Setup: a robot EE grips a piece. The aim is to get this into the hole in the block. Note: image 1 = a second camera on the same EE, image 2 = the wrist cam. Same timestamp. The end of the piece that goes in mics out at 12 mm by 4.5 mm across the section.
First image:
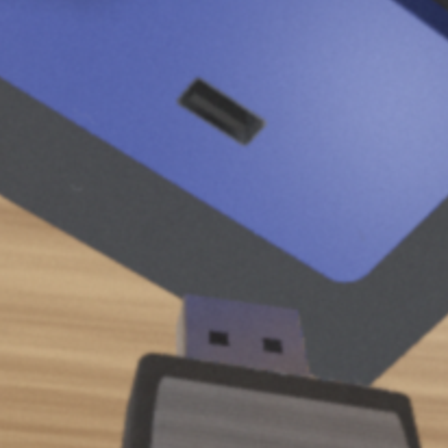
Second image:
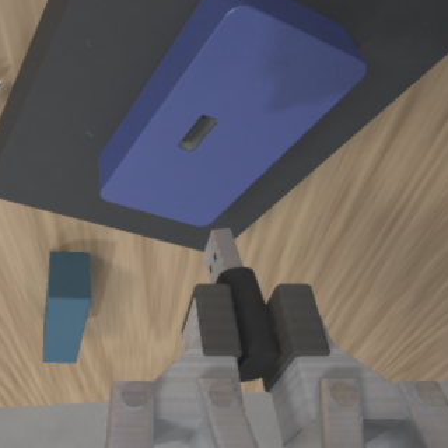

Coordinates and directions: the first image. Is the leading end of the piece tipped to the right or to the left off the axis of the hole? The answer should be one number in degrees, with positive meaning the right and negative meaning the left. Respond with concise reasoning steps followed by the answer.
Leading end at (236, 318)
10 mm back along its center line: (244, 397)
If it were straight, that would be at (239, 404)
The difference has a component of 5.1 px to the right
At about 10.94 px/mm, that's 5.1 / 10.94 = 0.5 mm
Its tail end leans asin(0.5 / 10) = 3° that way, so its leading end points to the left
Answer: -3

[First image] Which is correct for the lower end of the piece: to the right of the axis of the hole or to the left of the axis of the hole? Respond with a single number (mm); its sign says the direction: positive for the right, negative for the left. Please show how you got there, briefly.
Leading end at (236, 318), hole at (221, 112)
Gap along the axis ≈ 36.6 mm
Pushed straight in, it lands at (231, 118)
Its miss has a component of 9.1 px to the right
Scale that way ≈ 6.91 px/mm
Offset = 9.1 / 6.91 = 1.3 mm
Answer: 1.3

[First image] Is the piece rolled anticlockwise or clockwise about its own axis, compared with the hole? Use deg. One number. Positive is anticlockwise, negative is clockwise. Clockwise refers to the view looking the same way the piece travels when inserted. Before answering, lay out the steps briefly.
Across its leading end, its midline runs from (179, 310) to (293, 326)
Matched to the hole, that would run from (189, 290) to (282, 345)
So it's rolled about 25° anticlockwise
Answer: 25

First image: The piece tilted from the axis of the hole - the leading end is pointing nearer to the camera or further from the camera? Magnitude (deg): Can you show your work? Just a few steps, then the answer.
If it were straight, the piece would be seen about 46° from end-on
It's seen about 41° from end-on
Its tail end leans 46 - 41 = 5° nearer to the camera, so its leading end points further from the camera
Answer: 5 degrees further

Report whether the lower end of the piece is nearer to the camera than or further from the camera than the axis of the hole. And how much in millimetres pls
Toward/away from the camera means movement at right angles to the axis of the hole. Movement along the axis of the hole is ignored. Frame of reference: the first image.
1.1 mm further
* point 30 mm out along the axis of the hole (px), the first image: (223, 263)
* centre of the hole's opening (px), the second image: (197, 133)
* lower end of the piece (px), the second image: (215, 242)
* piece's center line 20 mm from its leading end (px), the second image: (239, 317)
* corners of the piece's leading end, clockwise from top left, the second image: (211, 229), (230, 227), (219, 254), (202, 256)
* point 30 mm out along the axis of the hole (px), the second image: (215, 217)
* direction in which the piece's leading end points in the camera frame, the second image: [-0.13, -0.82, 0.56]
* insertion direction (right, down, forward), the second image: [-0.03, -0.81, 0.59]
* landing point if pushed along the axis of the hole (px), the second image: (193, 137)

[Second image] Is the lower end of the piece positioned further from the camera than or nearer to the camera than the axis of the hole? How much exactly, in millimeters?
1.2 mm further
